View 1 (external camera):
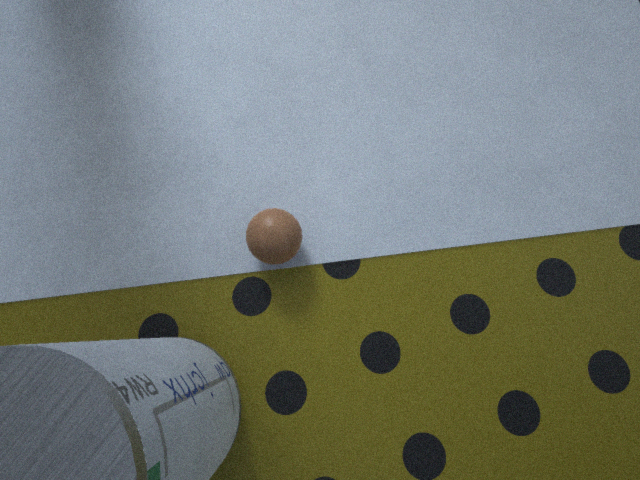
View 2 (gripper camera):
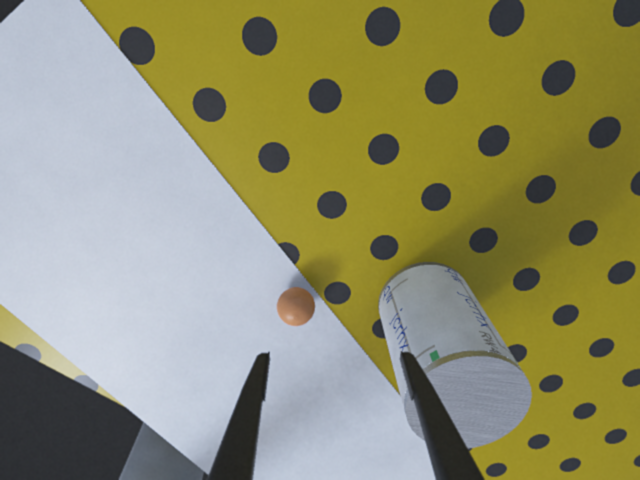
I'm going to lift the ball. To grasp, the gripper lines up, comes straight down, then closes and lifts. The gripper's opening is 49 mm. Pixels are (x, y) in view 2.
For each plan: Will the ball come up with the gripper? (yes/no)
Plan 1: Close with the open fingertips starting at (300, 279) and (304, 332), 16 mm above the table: yes
